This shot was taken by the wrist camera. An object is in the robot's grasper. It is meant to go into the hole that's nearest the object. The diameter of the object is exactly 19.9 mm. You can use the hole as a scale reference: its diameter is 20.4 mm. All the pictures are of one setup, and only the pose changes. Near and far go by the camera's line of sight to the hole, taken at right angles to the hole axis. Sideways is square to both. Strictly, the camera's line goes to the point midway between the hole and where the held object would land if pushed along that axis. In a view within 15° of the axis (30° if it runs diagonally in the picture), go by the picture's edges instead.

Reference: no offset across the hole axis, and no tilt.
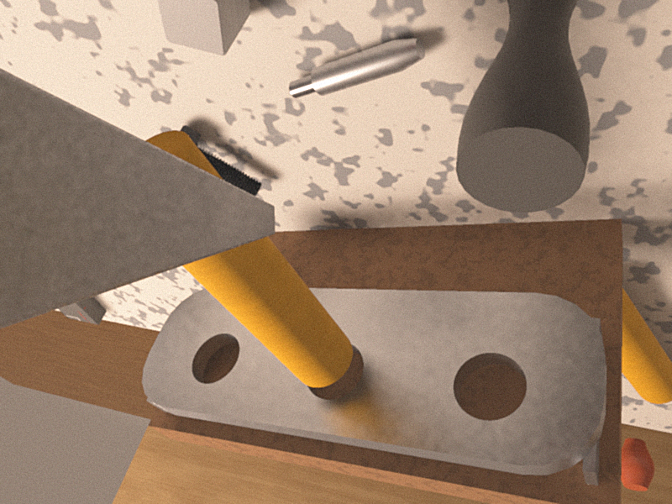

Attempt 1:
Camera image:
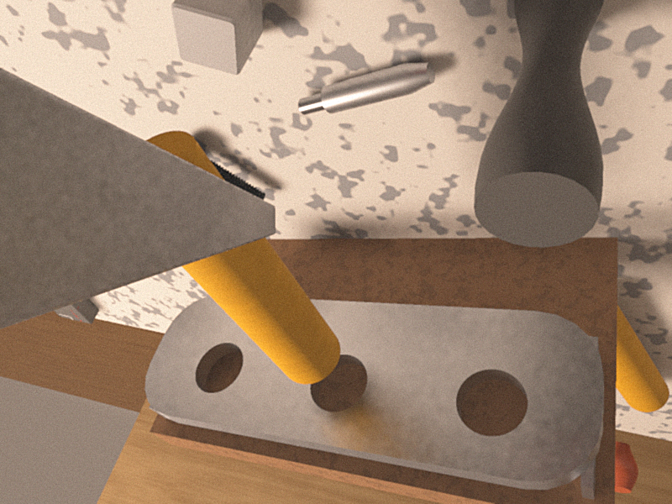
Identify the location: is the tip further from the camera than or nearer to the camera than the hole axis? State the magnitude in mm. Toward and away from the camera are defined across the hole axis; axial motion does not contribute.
5 mm further

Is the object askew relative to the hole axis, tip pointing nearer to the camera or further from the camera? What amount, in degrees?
2° further

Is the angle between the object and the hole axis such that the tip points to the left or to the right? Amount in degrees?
1° left

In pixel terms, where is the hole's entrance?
(338, 382)

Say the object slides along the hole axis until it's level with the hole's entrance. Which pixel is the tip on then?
(328, 374)

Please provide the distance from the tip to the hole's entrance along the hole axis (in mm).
15

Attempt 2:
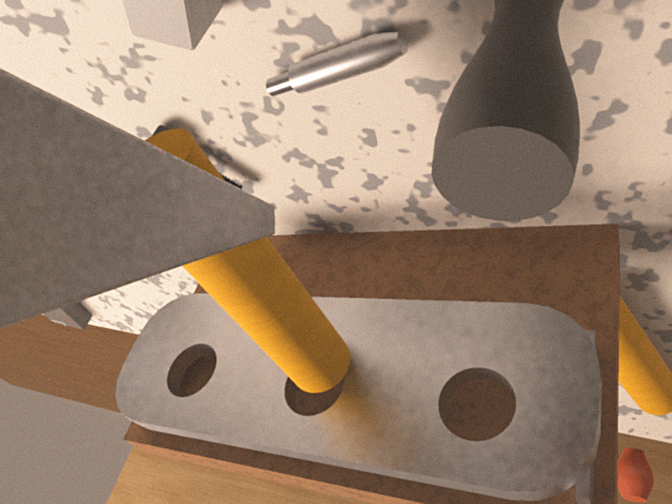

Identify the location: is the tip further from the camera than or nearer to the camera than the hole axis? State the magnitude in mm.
3 mm further

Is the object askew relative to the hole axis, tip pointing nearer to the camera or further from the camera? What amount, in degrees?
1° nearer

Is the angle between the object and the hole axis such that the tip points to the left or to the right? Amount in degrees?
2° left

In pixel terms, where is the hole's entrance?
(313, 383)

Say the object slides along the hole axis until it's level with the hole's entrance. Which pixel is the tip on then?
(321, 363)

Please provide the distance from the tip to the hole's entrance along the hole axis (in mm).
0

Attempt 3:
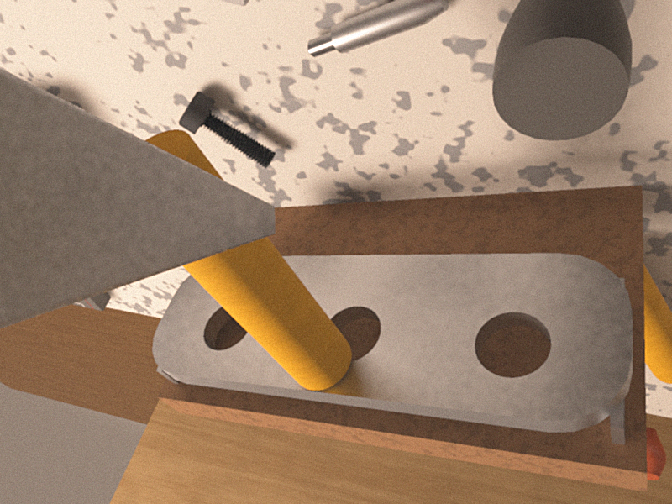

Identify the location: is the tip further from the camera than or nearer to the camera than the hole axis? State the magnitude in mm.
2 mm nearer

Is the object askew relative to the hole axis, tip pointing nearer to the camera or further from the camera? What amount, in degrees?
0°

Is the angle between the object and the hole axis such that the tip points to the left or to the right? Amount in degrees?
0°

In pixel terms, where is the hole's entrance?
(350, 333)

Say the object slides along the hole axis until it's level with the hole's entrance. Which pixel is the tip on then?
(322, 361)

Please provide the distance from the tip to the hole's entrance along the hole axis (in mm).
1

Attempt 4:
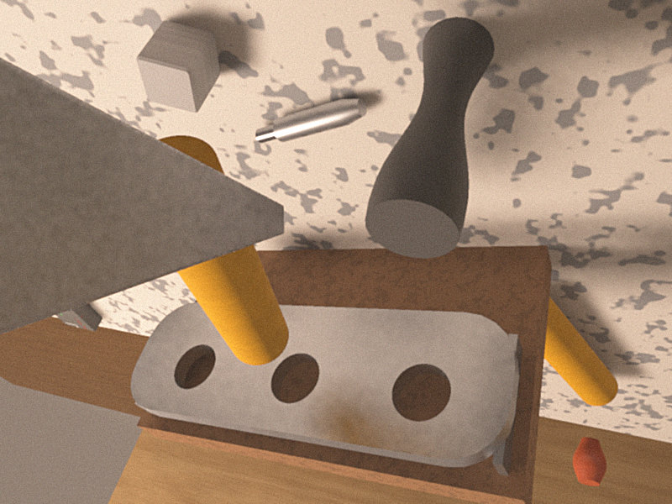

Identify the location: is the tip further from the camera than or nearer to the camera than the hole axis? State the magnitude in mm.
2 mm nearer

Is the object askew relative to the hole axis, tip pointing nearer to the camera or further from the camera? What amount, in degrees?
19° further

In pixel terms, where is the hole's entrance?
(294, 377)

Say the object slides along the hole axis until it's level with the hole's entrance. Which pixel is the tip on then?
(301, 377)

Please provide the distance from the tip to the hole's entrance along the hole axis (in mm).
32

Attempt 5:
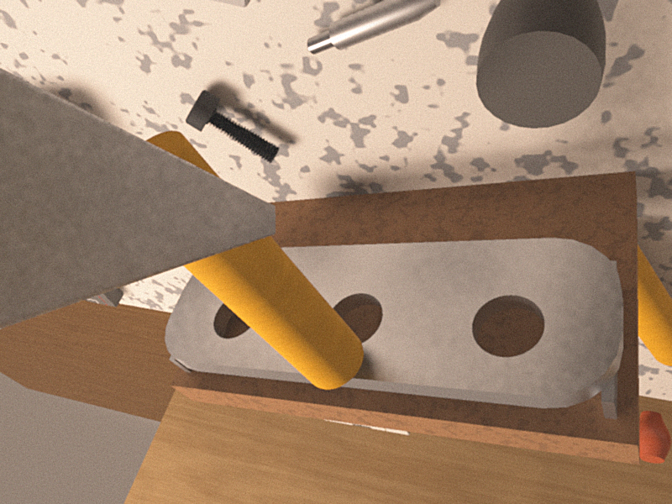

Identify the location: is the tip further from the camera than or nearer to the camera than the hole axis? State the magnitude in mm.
11 mm nearer

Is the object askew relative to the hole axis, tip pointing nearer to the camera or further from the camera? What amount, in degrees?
2° nearer

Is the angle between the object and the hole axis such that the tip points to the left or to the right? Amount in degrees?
1° right

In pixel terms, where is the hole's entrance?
(353, 319)

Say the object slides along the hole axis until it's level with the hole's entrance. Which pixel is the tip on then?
(340, 365)

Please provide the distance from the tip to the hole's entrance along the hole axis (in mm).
5

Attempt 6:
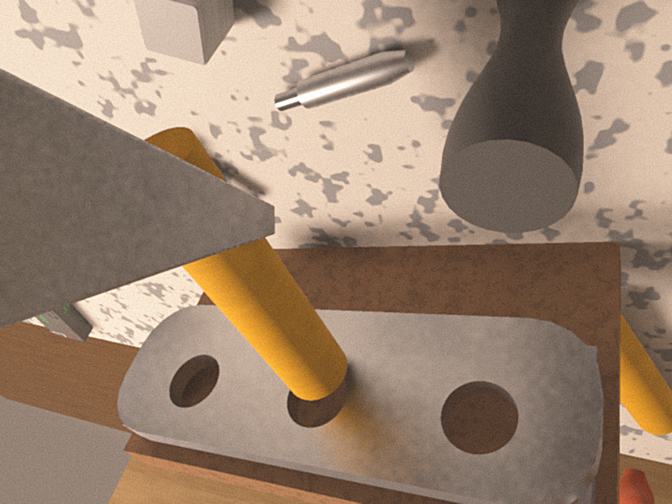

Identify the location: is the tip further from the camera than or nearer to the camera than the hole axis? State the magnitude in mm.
4 mm further

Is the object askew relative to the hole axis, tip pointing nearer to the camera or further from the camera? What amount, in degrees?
1° nearer

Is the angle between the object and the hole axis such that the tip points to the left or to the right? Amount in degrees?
2° left

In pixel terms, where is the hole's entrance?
(316, 395)

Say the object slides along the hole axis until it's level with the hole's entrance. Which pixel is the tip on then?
(322, 376)

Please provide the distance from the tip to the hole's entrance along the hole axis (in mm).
4

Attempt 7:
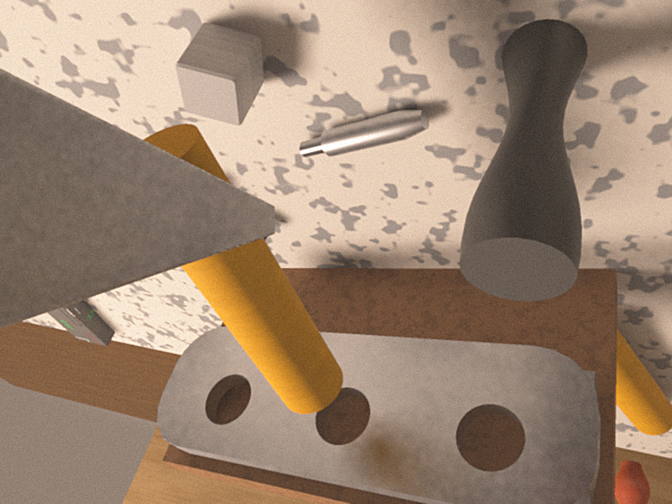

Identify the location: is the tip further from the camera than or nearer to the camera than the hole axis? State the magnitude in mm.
3 mm nearer

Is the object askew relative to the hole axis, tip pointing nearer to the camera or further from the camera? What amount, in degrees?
5° nearer

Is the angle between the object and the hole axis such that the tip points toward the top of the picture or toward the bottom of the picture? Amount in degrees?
7° down

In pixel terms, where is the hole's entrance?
(342, 415)

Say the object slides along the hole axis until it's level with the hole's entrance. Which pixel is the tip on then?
(347, 419)

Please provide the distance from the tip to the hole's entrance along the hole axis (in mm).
28
